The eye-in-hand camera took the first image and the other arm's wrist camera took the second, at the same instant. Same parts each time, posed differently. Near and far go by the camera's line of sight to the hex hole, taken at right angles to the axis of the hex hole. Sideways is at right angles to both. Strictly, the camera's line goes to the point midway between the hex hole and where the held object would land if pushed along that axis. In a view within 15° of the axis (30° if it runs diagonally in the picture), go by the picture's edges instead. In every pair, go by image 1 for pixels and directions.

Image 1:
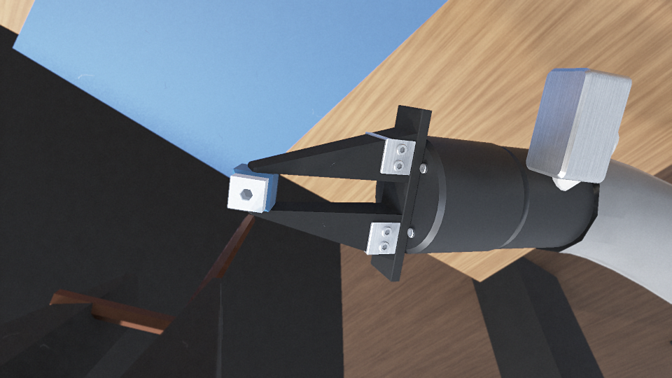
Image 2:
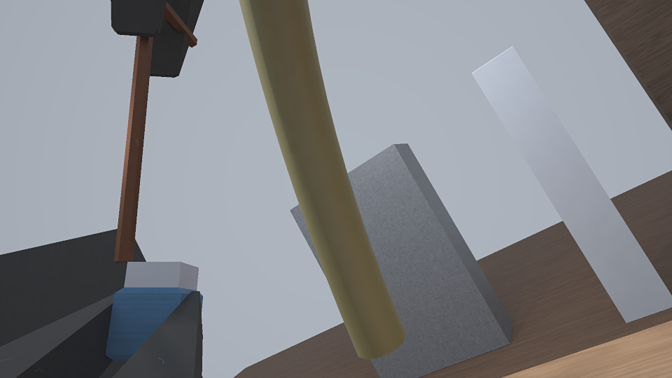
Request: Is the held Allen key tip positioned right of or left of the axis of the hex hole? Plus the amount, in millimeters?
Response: Right, 1.2 mm

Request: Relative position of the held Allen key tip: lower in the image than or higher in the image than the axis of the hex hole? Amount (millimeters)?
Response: Lower, 10.6 mm

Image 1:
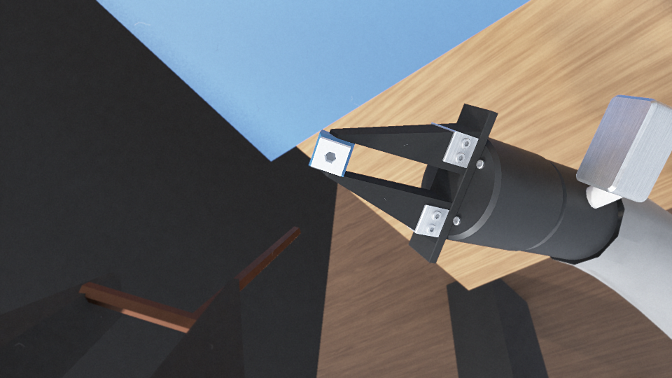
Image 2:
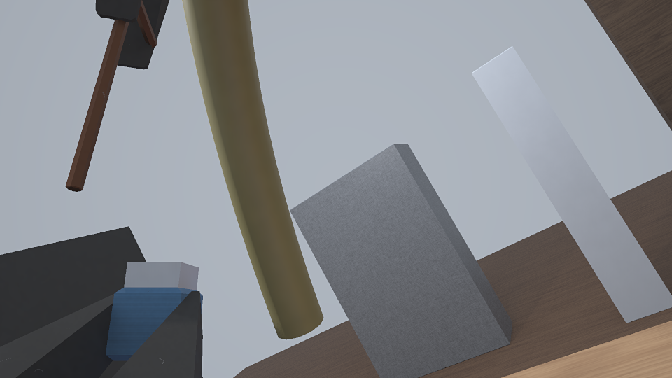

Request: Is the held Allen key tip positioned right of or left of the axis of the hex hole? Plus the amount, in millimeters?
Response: Left, 13.3 mm

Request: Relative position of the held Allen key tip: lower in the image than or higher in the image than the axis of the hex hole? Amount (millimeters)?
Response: Lower, 28.6 mm

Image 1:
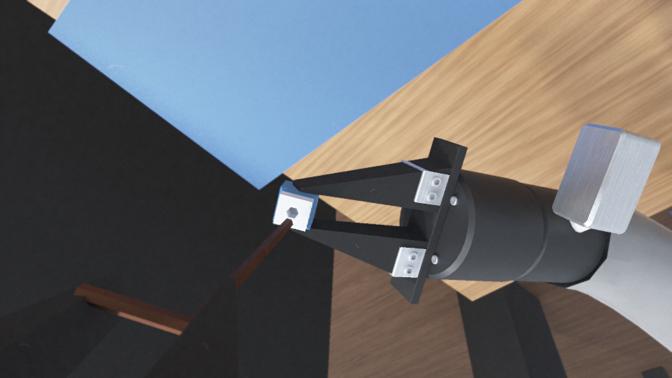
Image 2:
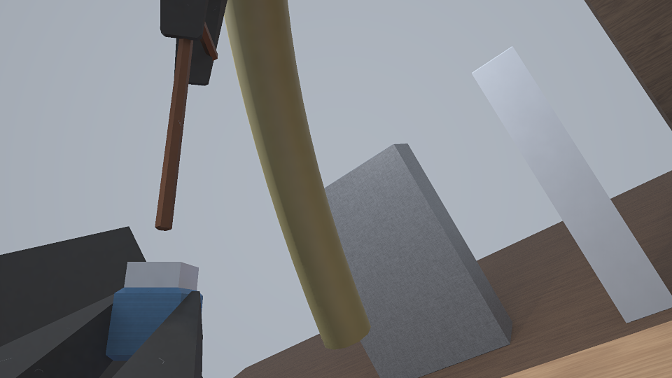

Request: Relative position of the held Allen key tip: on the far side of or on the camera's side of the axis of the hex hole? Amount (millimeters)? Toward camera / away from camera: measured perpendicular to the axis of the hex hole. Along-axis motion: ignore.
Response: Far side, 1.6 mm

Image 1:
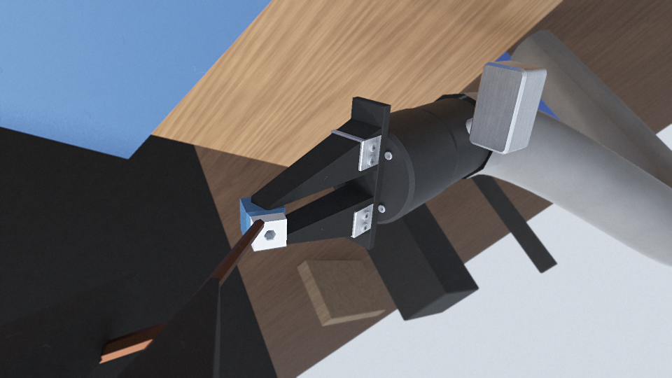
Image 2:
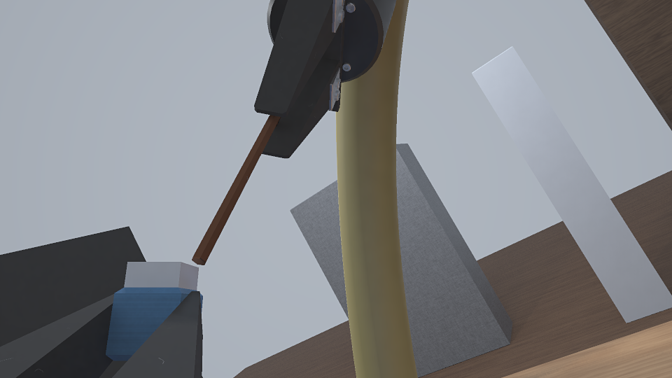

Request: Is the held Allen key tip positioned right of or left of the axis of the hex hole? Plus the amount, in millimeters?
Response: Left, 1.9 mm

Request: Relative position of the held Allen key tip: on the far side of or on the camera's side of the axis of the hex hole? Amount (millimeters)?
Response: Camera's side, 8.7 mm
